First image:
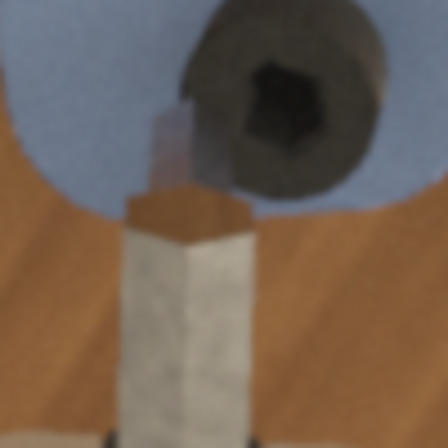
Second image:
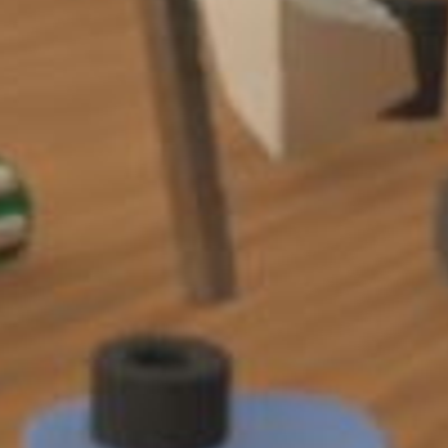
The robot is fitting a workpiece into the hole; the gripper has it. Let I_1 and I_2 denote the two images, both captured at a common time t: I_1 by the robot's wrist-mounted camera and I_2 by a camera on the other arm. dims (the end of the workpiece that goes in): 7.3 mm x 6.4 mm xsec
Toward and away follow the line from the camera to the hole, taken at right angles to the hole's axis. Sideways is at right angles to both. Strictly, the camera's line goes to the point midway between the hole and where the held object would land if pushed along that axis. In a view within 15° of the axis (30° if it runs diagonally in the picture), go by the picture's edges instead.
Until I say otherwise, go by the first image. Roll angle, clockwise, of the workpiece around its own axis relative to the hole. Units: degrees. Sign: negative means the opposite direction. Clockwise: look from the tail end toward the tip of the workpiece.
11
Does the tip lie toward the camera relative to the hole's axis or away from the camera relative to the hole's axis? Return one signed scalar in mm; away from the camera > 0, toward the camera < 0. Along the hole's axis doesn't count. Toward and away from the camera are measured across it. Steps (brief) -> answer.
The first image: tip at [191, 138], hole at [276, 108]
The second image: tip at [213, 297], hole at [161, 355]
Let g be the gap along the axis, d the offset away from the first image's camera, and s the offset to the right in the first image
s ≈ -5.5 mm
In the first image it looks 4.9 mm out along the axis: 0.4 g + 0.91 d + 0.03 s = 4.9
In the second image it looks 7.0 mm out along the axis: 0.94 g + 0.31 d + 0.13 s = 7.0
Solving: g = 7.5 mm, d = 2.3 mm
Answer: 2.3
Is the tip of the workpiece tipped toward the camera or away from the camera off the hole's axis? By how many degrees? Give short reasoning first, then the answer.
Tip at [191, 138]
30 mm back along its center line: [186, 310]
If it were straight, that would be at [109, 312]
The difference has a component of 31.7 px toward the camera
At about 13.27 px/mm, that's 31.7 / 13.27 = 2.4 mm
Its tail end leans asin(2.4 / 30) = 5° that way, so its tip points away from the camera
Answer: Away, 5 degrees
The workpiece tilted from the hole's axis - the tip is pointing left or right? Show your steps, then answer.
Tip at [191, 138]
30 mm back along its center line: [186, 310]
If it were straight, that would be at [109, 312]
The difference has a component of 70.0 px right
At about 14.83 px/mm, that's 70.0 / 14.83 = 4.7 mm
Its tail end leans asin(4.7 / 30) = 9° that way, so its tip points left
Answer: Left
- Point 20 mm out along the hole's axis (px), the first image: [237, 210]
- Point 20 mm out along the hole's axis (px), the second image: [165, 192]
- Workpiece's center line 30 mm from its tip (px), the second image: [174, 46]
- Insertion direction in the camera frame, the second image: [-0.04, 0.94, 0.33]
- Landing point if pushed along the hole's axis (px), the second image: [211, 357]
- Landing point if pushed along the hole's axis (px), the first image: [207, 104]
